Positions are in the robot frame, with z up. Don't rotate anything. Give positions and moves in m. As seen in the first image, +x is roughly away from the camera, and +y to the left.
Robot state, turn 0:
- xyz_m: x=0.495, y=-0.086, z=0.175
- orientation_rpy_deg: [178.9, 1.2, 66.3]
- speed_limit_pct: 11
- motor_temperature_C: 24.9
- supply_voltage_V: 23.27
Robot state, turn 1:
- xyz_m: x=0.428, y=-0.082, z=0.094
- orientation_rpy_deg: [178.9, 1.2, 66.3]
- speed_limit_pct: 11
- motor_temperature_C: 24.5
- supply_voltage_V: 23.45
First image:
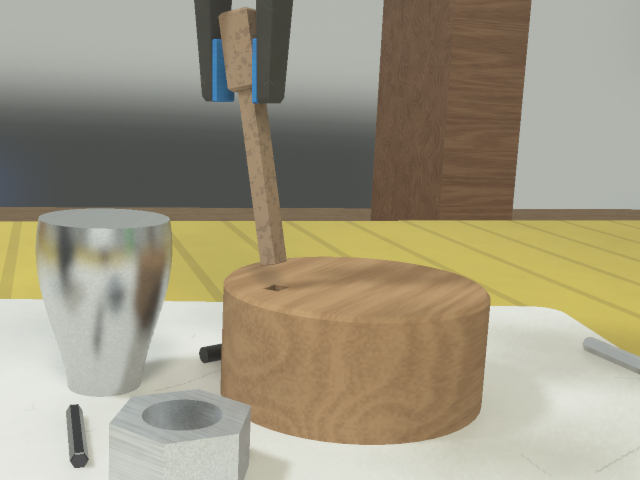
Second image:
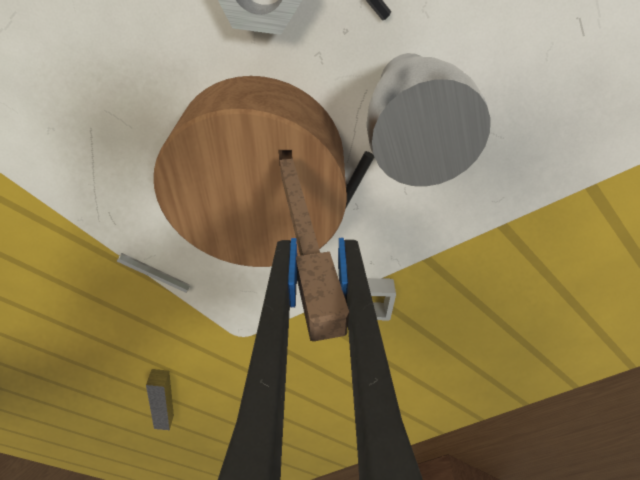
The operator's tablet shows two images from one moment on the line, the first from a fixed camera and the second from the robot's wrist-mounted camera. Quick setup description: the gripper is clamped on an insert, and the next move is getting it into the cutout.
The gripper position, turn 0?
x=0.495, y=-0.086, z=0.175
